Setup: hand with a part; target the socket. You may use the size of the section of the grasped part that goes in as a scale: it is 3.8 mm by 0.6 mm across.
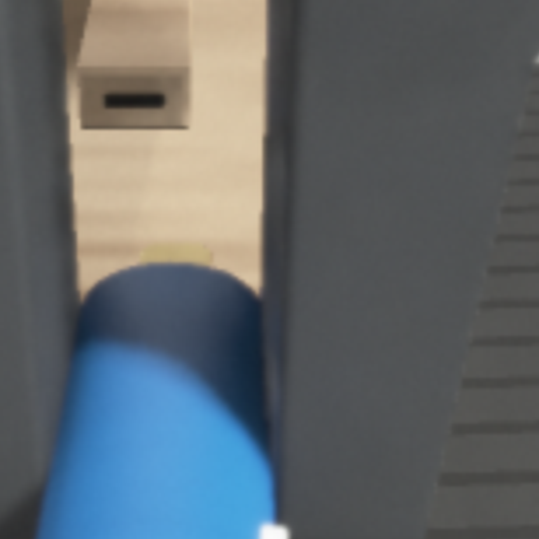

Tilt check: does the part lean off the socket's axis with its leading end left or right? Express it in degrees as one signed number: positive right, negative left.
1
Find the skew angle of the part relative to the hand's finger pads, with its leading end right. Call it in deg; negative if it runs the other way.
1
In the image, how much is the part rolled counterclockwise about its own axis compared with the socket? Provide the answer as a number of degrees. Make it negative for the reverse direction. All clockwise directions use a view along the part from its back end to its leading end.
0
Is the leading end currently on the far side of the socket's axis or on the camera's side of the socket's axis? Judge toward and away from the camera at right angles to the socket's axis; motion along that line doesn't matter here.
Far side
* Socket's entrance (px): (134, 100)
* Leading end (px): (176, 246)
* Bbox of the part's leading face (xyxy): [152, 243, 200, 250]
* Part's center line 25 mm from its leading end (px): (157, 510)
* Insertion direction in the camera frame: [0.00, -0.58, 0.81]
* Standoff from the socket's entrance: 20.3 mm
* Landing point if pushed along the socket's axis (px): (180, 115)
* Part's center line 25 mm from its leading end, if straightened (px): (167, 511)
